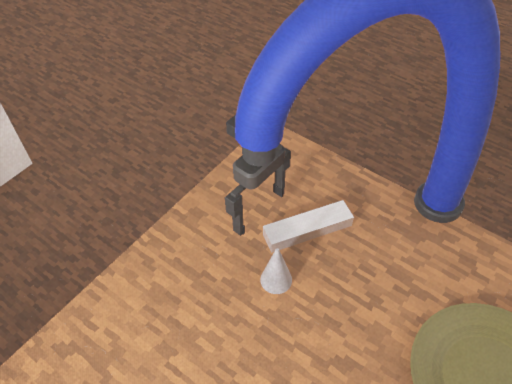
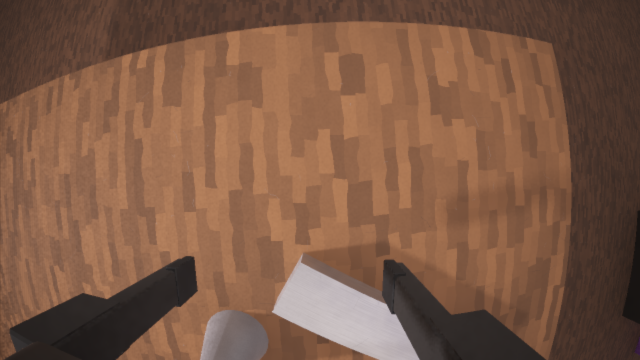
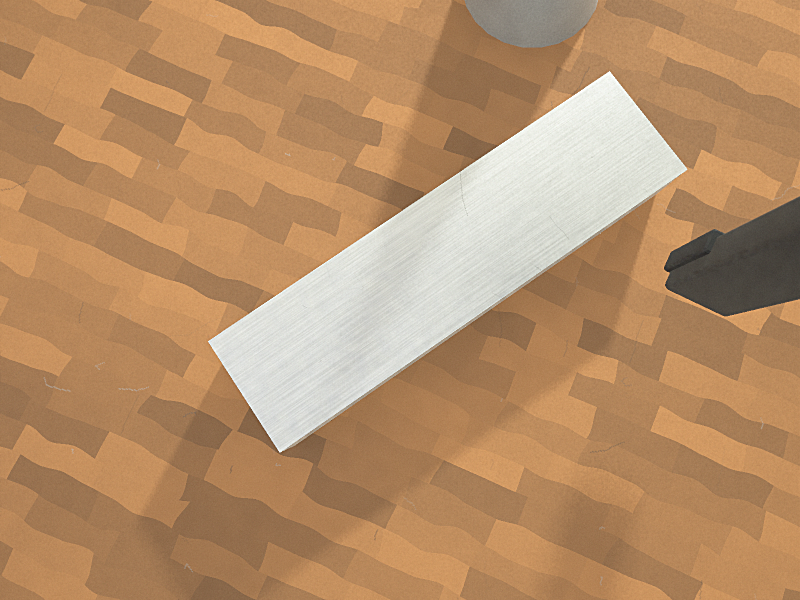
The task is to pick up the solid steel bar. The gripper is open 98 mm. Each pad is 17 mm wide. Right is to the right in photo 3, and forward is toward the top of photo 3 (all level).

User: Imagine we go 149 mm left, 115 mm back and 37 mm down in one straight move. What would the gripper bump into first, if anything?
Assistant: Nothing
